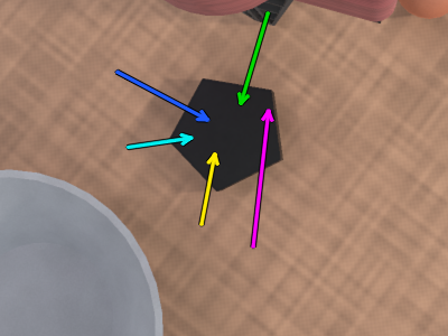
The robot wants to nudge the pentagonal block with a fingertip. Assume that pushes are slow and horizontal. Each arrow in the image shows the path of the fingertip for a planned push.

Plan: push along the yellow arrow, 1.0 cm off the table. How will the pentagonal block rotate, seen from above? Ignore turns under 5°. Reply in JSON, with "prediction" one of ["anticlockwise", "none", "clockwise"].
{"prediction": "none"}
